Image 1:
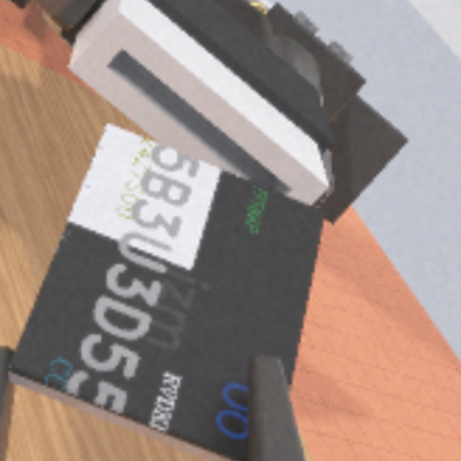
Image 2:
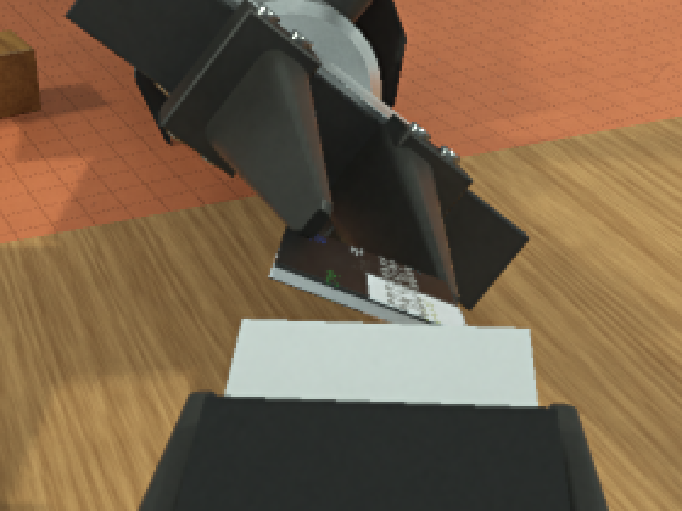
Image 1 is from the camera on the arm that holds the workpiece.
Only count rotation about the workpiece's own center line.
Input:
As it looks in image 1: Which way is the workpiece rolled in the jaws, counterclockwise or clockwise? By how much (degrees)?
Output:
17° clockwise
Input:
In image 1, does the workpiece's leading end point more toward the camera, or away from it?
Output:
away
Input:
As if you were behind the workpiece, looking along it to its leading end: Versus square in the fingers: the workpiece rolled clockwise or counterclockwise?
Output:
clockwise
